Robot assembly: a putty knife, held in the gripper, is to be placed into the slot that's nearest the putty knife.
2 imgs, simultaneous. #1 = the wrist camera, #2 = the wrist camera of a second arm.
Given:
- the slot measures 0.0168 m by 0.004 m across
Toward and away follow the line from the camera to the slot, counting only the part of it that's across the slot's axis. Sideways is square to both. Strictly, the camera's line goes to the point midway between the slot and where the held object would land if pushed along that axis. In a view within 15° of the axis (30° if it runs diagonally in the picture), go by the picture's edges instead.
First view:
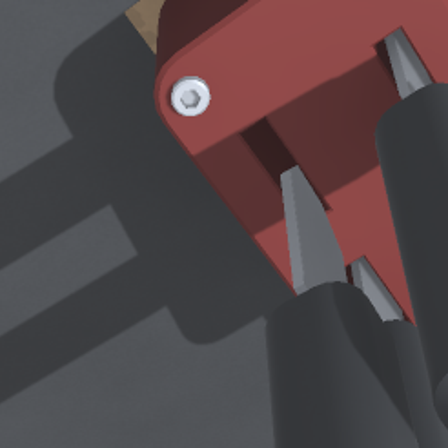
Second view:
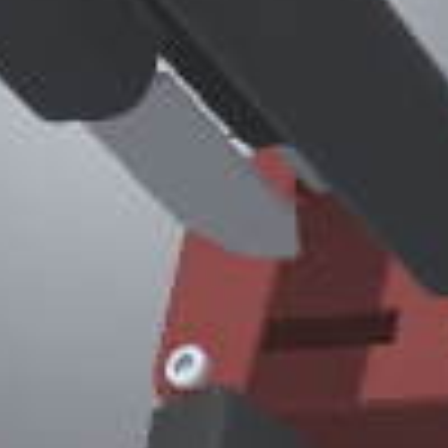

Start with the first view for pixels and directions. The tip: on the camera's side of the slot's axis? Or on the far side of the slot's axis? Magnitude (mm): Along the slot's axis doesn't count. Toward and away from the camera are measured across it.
Camera's side, 3.3 mm
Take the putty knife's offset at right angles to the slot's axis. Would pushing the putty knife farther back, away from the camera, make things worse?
No
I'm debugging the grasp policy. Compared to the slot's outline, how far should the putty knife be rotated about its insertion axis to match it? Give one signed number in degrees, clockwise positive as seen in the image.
-3°
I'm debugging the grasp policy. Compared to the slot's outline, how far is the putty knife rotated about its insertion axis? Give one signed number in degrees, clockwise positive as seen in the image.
3°
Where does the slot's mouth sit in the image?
[285, 173]
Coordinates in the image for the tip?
[307, 186]
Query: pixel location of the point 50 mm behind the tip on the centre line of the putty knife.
[341, 410]
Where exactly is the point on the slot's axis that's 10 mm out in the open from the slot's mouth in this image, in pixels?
[289, 208]
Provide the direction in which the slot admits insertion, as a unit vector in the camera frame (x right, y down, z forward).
[0.05, -0.67, 0.74]
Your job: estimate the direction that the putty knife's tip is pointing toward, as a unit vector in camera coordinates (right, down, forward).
[0.04, -0.67, 0.75]
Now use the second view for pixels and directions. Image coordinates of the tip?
[273, 254]
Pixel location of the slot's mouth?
[327, 330]
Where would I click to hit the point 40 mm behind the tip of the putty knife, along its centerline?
[81, 53]
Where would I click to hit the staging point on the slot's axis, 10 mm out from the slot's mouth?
[286, 288]
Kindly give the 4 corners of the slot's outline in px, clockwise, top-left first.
[265, 318], [397, 309], [392, 342], [259, 350]
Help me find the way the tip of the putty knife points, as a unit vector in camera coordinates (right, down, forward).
[0.37, 0.59, 0.72]
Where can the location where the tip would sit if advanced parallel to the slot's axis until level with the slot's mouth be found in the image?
[319, 300]
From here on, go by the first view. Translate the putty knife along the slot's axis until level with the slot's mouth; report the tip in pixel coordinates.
[302, 148]
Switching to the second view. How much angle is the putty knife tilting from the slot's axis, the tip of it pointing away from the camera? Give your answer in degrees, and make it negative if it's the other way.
0
